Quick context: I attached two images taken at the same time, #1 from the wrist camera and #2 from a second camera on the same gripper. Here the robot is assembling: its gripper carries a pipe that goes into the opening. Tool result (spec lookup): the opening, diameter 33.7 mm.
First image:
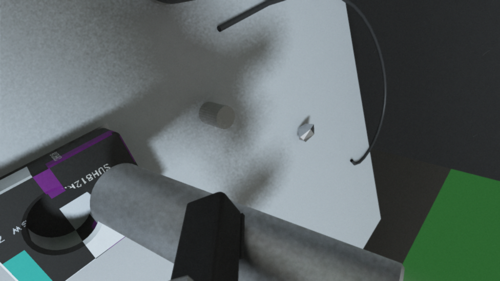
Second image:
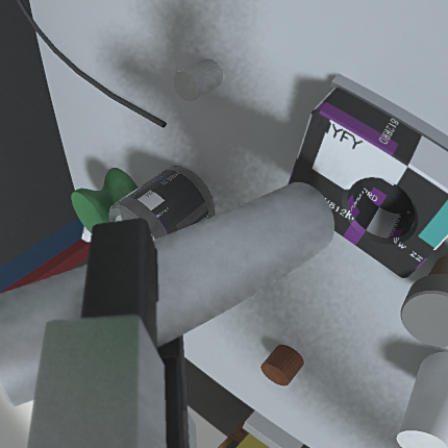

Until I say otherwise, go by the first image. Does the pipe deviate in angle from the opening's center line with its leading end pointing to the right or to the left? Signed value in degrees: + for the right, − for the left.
-17.9
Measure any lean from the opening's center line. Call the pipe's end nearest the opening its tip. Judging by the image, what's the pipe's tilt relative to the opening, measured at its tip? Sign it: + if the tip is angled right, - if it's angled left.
-17.9°
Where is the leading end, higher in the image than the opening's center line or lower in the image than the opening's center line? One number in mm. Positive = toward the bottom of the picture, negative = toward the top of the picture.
-16
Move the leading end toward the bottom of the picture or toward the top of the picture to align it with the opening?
Down
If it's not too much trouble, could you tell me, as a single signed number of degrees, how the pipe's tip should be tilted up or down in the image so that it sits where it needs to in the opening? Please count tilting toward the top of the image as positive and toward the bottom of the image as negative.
-6.6°
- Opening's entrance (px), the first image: (65, 220)
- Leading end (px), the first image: (120, 193)
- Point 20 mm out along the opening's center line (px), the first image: (74, 234)
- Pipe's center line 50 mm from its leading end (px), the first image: (195, 227)
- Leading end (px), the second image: (303, 218)
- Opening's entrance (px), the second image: (378, 212)
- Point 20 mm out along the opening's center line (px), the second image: (360, 243)
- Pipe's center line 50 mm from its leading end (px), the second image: (213, 265)
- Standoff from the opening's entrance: 22 mm
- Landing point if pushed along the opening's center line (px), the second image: (327, 188)
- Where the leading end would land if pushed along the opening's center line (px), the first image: (107, 183)
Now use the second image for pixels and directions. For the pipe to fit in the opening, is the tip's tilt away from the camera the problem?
Yes
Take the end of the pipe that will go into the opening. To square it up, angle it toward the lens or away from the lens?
Toward the lens
